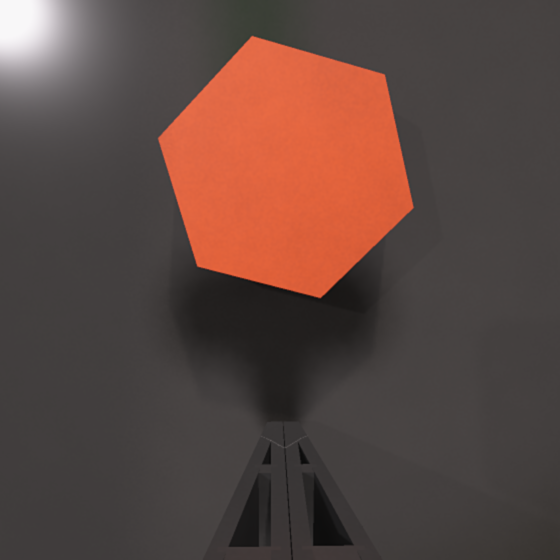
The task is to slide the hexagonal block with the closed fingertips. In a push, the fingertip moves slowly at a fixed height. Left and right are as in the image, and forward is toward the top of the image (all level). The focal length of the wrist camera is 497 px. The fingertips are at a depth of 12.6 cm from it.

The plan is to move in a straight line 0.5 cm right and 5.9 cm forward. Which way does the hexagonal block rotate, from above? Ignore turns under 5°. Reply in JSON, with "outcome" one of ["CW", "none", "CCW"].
{"outcome": "CCW"}
